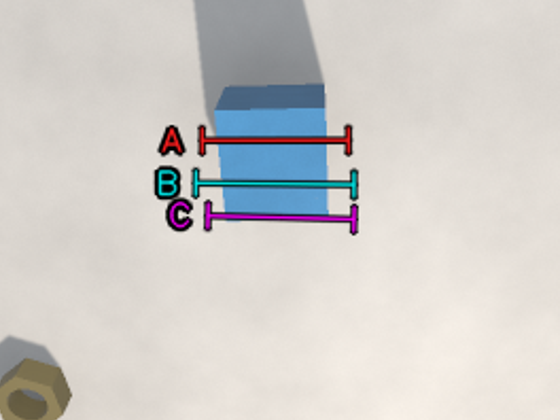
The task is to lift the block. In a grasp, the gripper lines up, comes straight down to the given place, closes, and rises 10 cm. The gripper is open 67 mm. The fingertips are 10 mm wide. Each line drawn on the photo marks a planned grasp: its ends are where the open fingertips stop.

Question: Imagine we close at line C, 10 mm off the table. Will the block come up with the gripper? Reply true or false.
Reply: false
